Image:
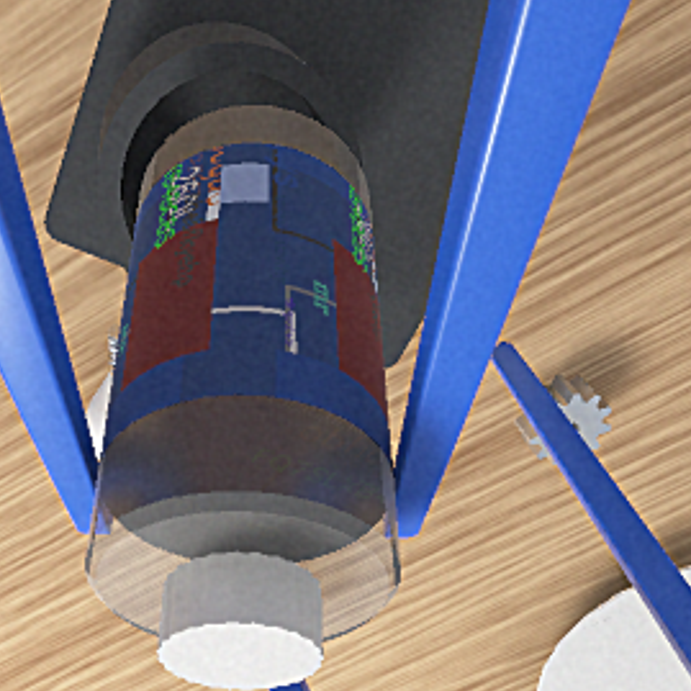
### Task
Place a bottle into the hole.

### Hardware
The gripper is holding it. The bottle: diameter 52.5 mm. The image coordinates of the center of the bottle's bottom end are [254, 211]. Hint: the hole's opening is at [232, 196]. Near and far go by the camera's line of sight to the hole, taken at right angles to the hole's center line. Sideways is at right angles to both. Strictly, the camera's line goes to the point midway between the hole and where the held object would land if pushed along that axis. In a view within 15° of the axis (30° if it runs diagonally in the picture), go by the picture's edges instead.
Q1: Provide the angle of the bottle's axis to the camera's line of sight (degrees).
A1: 36
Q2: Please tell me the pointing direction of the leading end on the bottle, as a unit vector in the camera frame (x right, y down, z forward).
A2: [0.03, -0.85, 0.53]
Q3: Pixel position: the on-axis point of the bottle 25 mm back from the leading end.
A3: [252, 285]
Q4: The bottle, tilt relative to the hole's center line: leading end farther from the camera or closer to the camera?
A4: closer
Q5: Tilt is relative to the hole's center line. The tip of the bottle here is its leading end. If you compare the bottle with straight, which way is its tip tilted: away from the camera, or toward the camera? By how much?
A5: Toward the camera, 15 degrees
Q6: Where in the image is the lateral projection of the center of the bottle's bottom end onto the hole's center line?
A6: [239, 215]
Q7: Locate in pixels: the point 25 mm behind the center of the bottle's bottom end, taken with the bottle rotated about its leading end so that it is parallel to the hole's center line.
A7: [270, 247]
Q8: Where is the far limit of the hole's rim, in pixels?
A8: [272, 292]
